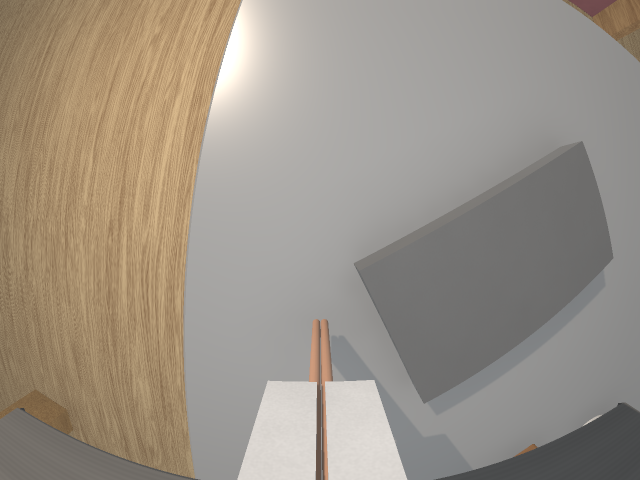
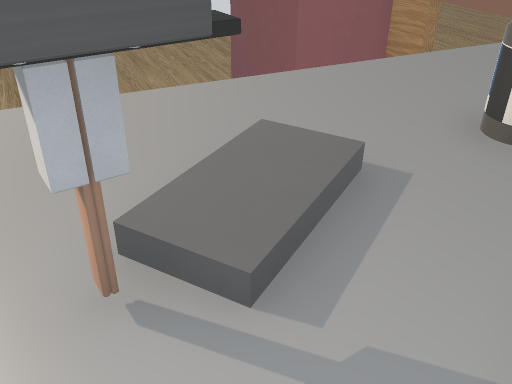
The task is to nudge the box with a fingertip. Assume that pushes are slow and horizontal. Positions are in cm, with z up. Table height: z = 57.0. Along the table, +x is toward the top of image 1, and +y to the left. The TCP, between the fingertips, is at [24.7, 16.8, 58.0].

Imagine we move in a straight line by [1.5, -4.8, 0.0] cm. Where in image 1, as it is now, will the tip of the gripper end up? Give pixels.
[423, 299]

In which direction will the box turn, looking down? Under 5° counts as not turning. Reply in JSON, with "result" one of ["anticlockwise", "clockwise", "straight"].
{"result": "straight"}

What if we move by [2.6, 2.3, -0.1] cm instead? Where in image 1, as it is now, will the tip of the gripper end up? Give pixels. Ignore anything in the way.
[270, 279]

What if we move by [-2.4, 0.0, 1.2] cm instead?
[320, 391]

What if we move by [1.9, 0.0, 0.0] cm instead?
[320, 294]
